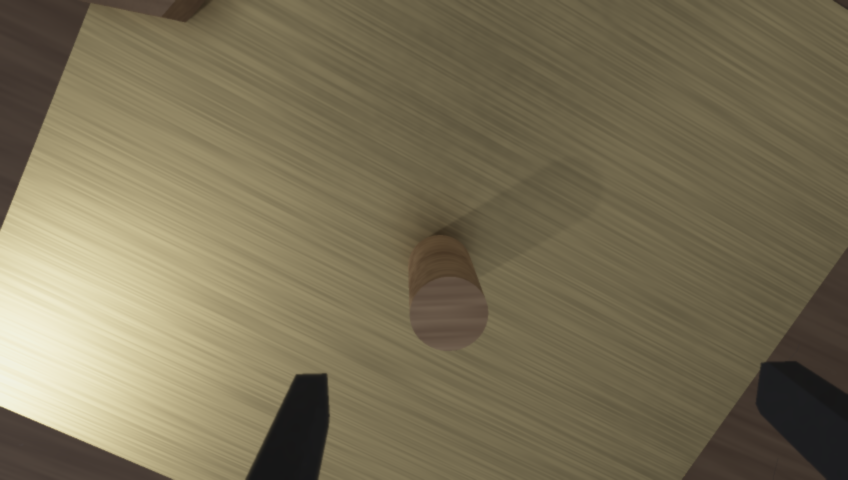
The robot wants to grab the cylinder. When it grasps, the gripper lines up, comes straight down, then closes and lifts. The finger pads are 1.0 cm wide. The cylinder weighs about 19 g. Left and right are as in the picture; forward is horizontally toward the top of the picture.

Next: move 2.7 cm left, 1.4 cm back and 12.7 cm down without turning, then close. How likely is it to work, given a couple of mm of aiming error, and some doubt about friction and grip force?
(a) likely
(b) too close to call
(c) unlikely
b
